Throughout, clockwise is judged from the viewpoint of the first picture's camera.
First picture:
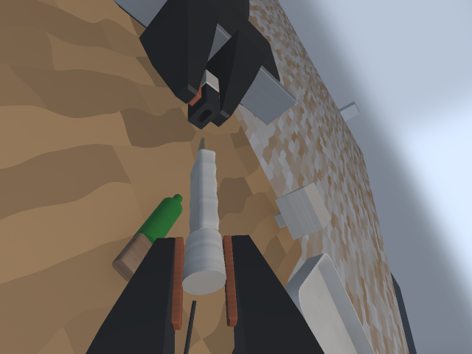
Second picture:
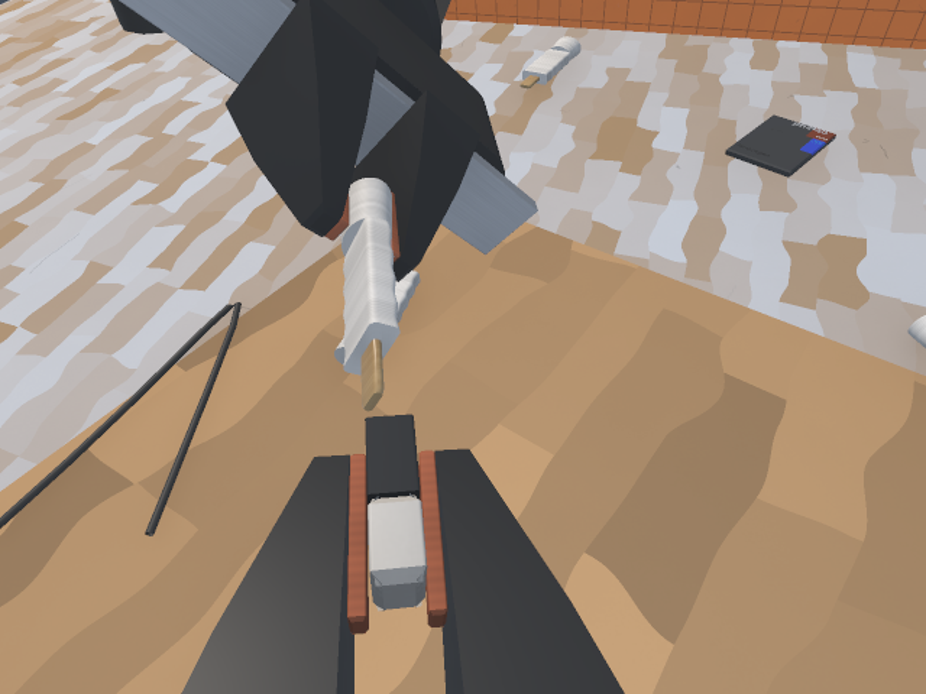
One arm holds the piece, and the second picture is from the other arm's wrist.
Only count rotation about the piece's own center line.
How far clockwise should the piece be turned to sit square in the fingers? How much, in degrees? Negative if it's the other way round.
-15.9

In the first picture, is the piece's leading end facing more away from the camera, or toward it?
away

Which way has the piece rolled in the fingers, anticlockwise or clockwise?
clockwise
